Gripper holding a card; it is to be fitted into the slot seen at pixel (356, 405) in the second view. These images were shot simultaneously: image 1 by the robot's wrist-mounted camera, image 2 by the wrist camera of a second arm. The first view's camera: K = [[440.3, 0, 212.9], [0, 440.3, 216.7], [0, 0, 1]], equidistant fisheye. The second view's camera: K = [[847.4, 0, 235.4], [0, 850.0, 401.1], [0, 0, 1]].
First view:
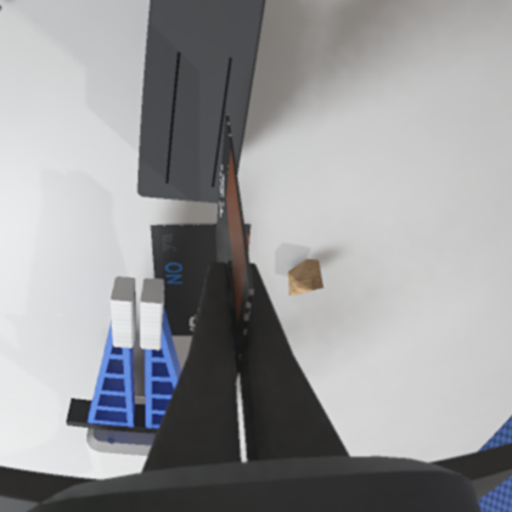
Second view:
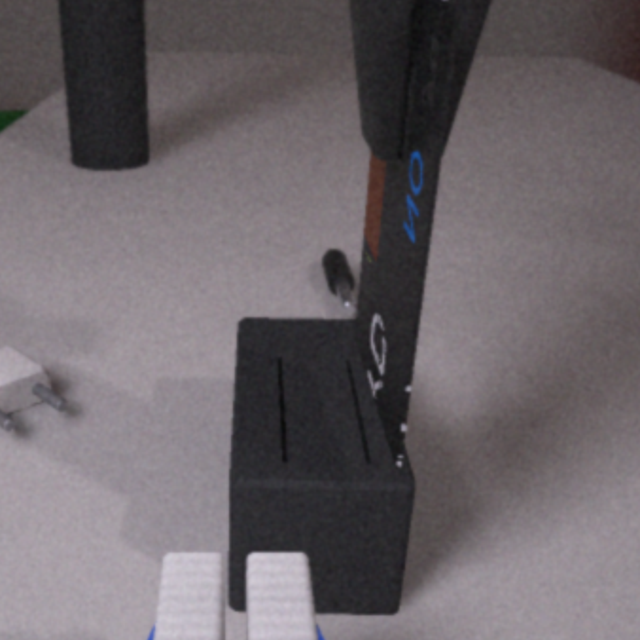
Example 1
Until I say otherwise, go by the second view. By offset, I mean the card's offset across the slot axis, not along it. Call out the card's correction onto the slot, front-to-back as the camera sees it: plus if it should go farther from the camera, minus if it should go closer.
+16.2 mm
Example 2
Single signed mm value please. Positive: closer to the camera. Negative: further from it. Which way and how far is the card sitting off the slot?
16.2
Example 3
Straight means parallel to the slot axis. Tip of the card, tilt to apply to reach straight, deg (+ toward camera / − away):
4.6°
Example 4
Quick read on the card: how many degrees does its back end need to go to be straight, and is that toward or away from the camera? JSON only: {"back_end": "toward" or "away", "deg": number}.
{"back_end": "away", "deg": 4.6}
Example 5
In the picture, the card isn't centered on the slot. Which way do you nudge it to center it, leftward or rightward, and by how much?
Leftward, 4.1 mm
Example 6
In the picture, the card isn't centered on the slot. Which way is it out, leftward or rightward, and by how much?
Rightward, 4.1 mm
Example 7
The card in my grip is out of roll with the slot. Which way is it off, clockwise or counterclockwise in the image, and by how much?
Counterclockwise, by 3.7°.
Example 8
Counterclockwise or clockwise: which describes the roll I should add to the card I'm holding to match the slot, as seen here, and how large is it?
Clockwise, 3.7°.
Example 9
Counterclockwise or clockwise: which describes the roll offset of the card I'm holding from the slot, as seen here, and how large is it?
Counterclockwise, 3.7°.
